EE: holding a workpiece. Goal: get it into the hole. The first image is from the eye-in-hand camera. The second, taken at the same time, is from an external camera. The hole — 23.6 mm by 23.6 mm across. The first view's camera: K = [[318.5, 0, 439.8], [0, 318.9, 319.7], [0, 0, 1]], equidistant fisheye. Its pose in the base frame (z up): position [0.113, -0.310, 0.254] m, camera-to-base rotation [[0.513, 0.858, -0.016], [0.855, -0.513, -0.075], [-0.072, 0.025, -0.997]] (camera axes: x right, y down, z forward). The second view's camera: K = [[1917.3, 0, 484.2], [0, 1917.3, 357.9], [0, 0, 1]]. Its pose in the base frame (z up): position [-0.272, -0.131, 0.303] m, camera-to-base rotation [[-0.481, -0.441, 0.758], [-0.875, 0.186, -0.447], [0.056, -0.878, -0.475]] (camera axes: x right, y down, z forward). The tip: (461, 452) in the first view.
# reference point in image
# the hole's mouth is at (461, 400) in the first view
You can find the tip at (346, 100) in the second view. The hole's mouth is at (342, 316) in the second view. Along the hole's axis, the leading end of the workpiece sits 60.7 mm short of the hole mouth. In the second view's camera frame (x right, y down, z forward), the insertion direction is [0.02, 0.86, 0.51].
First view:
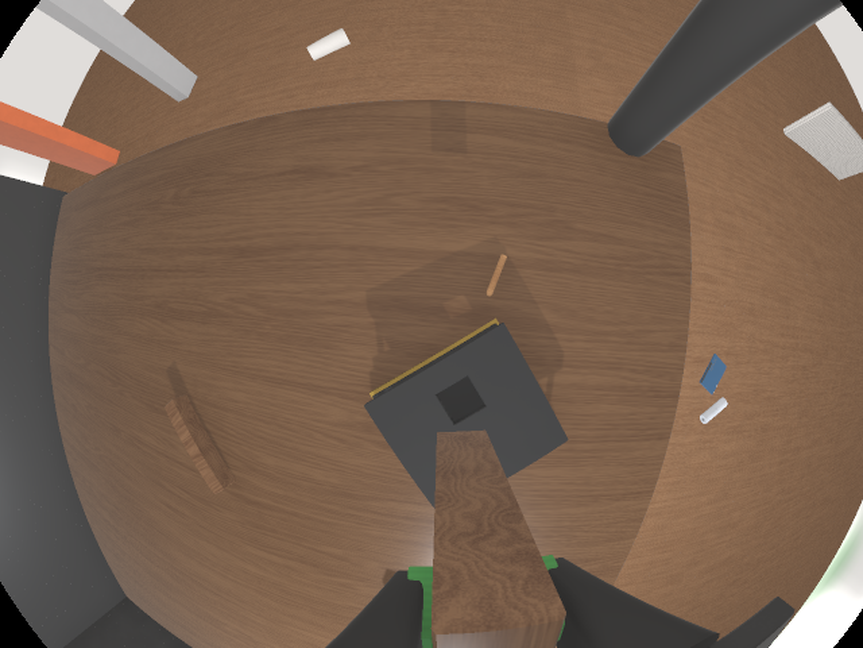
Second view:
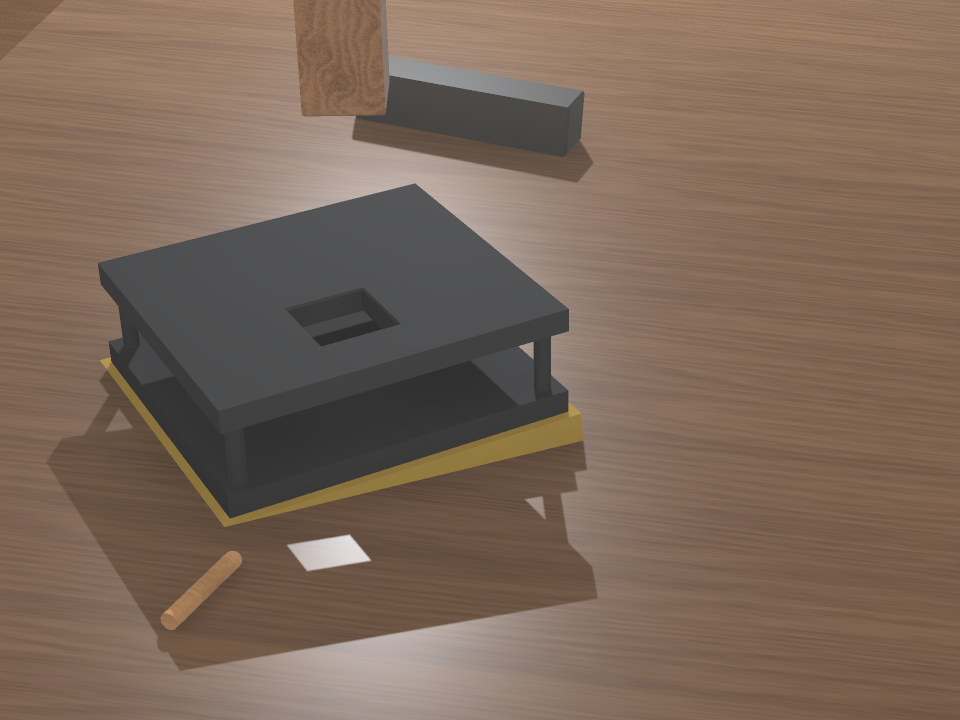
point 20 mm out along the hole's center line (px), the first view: (463, 408)
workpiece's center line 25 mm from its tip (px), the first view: (465, 476)
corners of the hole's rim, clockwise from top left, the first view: (435, 394), (467, 375), (485, 406), (454, 424)
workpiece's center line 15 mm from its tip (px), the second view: (343, 48)
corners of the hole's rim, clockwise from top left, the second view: (286, 309), (361, 288), (398, 323), (321, 345)
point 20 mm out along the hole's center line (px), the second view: (338, 253)
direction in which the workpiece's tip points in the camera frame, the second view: [0.02, 0.86, 0.51]
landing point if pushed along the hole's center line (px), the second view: (358, 297)
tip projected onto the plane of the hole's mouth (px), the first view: (455, 417)

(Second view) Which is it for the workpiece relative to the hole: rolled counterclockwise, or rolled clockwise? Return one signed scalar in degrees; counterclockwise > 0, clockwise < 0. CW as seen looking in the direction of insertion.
-29.1

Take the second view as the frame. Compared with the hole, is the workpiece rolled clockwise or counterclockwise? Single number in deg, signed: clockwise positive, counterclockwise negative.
29.1

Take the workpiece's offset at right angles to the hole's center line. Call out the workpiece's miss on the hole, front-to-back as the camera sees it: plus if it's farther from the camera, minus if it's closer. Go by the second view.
+10.6 mm

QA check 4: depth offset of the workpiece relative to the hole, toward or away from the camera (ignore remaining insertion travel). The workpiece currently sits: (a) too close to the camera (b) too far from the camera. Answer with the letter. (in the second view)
b

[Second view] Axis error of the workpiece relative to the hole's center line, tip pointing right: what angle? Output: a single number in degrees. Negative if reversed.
0.0
